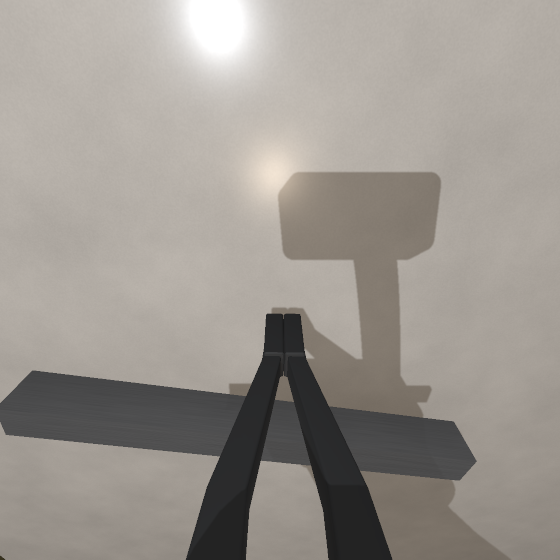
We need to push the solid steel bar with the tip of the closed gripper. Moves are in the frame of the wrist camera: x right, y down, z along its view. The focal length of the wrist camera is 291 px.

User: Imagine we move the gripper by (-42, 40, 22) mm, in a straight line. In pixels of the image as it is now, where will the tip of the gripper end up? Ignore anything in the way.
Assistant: (205, 390)

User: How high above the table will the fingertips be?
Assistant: 12 mm

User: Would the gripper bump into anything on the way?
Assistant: No.

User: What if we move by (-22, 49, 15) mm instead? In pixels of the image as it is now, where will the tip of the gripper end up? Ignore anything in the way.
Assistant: (241, 413)

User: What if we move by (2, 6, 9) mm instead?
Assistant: (286, 332)

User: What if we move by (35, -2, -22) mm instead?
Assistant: (369, 327)

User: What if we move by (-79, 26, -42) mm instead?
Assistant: (47, 422)
